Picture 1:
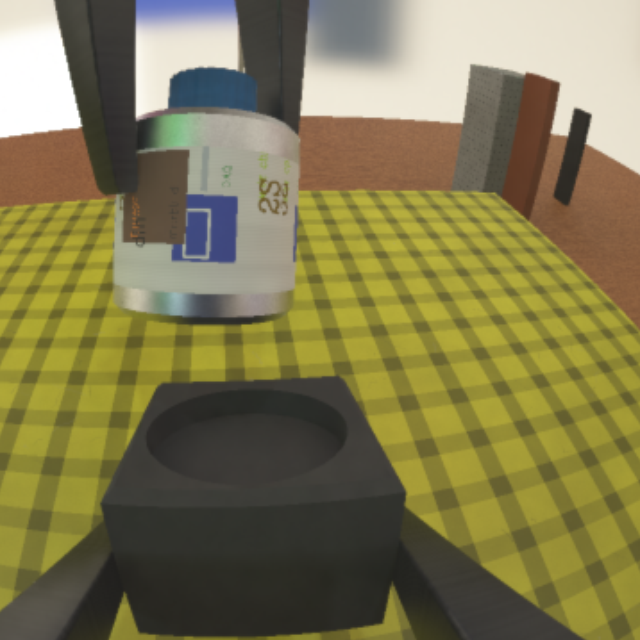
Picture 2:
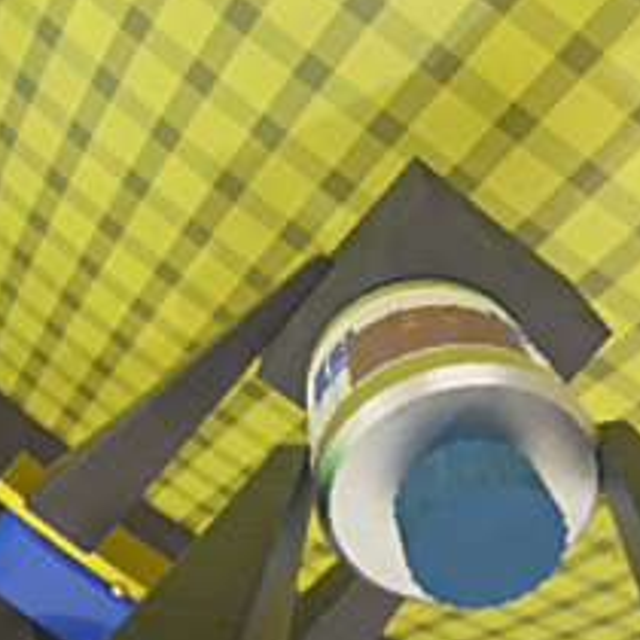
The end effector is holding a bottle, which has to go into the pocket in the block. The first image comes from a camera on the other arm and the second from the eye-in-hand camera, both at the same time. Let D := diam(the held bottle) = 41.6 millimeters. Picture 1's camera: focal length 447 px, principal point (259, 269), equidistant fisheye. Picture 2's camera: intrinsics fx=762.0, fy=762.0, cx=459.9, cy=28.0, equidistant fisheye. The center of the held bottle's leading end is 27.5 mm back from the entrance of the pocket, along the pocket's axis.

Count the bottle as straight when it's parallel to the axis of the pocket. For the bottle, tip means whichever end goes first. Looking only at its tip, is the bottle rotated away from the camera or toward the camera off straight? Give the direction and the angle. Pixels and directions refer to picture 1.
Toward the camera, 4°

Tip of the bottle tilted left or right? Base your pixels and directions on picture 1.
Left

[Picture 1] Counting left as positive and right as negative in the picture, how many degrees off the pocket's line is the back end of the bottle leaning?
-5°

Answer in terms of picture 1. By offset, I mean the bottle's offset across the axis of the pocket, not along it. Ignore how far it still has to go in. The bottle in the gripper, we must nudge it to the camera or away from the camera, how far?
To the camera, 6.8 mm.

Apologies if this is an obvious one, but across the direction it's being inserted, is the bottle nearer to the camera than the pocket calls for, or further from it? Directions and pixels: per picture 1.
further

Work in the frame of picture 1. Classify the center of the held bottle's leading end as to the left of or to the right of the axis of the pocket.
left
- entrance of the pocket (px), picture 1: (246, 427)
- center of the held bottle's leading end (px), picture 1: (203, 310)
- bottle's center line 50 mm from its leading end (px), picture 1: (212, 98)
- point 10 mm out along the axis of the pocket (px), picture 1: (244, 389)
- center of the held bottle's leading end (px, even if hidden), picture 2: (419, 380)
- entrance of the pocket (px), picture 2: (425, 370)
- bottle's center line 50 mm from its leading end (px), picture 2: (481, 533)
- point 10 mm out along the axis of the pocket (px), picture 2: (428, 389)
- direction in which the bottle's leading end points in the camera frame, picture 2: [-0.21, 0.02, 0.98]
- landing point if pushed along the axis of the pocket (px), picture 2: (412, 328)
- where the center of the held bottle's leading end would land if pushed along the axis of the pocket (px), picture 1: (210, 417)

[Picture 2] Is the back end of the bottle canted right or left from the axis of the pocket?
right
